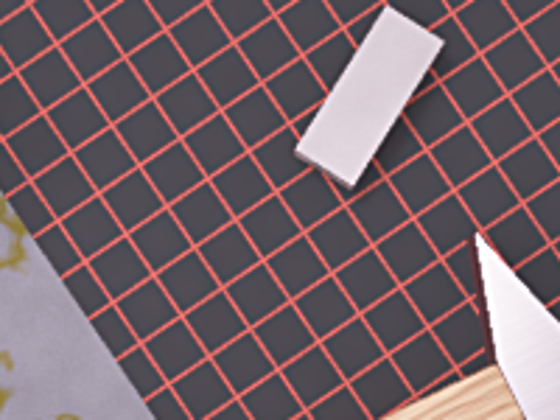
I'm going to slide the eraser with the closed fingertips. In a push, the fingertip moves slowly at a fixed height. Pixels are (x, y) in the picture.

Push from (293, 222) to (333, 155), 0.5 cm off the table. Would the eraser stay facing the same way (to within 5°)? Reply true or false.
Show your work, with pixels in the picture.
In the picture, it goes mostly up.
The center of mass is at (368, 98).
The push's line passes through the center of mass.
Pushing up, through the center of mass, slides it with almost no turn.
Answer: true
